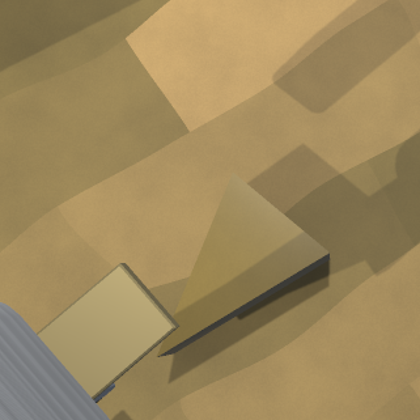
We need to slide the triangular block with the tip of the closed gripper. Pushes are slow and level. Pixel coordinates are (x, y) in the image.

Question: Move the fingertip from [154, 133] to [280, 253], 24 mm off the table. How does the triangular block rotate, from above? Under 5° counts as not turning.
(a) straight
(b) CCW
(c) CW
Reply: c
